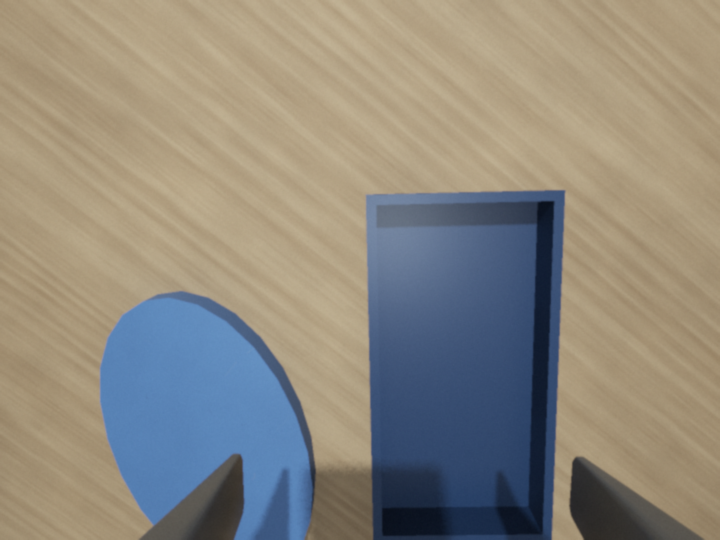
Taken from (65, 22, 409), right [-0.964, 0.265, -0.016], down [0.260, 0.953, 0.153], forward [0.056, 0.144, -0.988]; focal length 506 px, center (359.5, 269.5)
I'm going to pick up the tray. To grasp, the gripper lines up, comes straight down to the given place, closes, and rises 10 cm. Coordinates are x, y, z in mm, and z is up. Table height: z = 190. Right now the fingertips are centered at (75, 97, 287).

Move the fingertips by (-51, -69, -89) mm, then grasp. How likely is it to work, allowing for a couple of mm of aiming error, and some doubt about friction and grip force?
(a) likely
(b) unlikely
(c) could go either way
c

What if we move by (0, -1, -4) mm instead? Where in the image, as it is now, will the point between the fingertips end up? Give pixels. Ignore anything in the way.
(403, 469)

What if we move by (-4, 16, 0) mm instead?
(436, 533)

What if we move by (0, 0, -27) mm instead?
(399, 433)
